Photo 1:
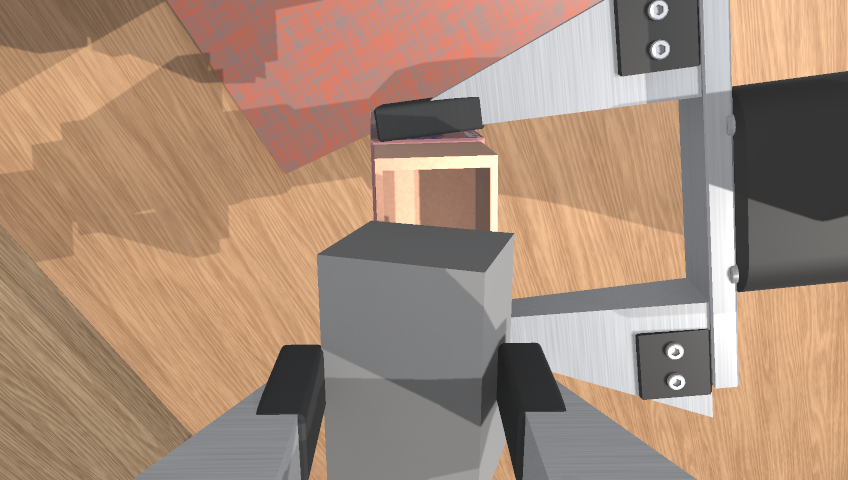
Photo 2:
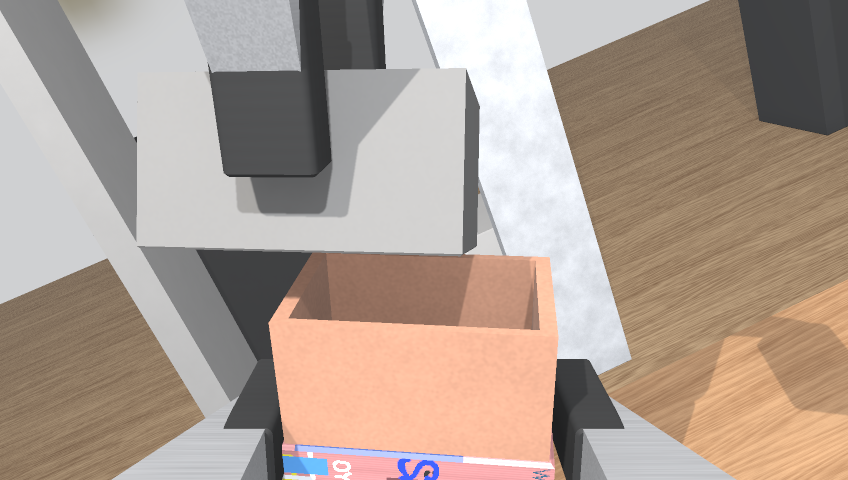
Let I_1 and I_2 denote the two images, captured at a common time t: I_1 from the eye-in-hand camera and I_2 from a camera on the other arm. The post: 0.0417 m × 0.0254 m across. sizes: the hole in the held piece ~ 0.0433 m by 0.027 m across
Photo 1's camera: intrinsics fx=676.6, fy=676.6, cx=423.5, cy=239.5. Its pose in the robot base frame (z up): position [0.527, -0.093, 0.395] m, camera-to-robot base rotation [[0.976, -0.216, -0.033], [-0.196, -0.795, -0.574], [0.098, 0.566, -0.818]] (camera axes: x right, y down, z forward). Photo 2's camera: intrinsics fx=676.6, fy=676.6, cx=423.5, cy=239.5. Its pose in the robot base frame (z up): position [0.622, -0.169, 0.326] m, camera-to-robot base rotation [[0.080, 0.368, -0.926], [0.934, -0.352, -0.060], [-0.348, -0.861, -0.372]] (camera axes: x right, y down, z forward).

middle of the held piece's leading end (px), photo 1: [439, 332]
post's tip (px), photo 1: [438, 254]
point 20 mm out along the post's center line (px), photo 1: [448, 285]
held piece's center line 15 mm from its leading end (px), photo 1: [416, 363]
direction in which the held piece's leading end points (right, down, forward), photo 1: [0.32, -0.27, 0.91]
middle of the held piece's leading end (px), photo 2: [325, 247]
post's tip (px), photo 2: [420, 287]
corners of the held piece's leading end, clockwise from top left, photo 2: [136, 248], [227, 241], [476, 247], [462, 256]
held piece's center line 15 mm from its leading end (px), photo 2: [326, 153]
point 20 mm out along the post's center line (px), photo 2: [418, 167]
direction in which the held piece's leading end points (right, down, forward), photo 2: [-0.02, 1.00, 0.03]
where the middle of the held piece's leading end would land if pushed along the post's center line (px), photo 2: [328, 282]
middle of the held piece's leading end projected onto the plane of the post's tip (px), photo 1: [437, 321]
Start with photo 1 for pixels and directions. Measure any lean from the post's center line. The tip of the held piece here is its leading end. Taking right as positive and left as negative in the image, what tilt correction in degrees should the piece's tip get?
-22°
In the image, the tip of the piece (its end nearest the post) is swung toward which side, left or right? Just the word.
right
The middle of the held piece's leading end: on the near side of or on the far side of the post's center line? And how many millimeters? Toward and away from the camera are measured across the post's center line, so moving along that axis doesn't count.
14.7 mm to the far side
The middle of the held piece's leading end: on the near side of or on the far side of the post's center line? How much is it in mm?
14.7 mm to the far side
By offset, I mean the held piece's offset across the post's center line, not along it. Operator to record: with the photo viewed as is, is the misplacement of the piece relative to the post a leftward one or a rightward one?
Leftward
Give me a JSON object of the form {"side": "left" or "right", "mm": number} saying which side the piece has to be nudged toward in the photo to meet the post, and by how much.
{"side": "right", "mm": 4.1}
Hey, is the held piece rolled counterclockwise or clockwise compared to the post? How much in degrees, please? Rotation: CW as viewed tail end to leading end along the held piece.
1 degree clockwise
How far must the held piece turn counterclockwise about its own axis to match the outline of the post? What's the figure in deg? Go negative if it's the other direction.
1
